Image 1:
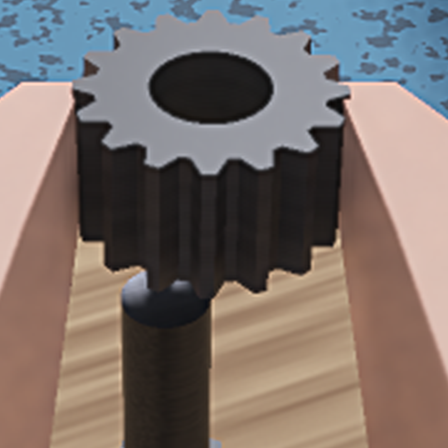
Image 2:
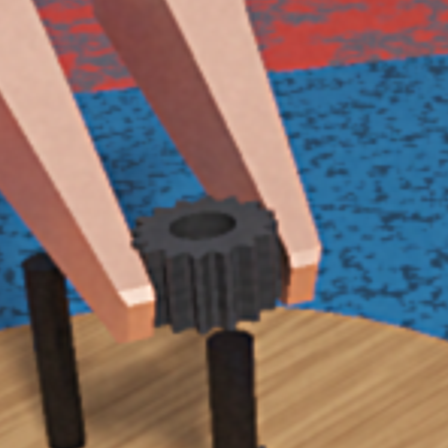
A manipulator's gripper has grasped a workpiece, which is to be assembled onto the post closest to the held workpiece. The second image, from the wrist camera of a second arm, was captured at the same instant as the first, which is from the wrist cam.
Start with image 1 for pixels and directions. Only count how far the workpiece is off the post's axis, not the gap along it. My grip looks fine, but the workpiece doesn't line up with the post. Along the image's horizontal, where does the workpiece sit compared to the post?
To the right of it.
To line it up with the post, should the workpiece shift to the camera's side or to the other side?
the camera's side
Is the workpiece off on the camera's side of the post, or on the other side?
the other side
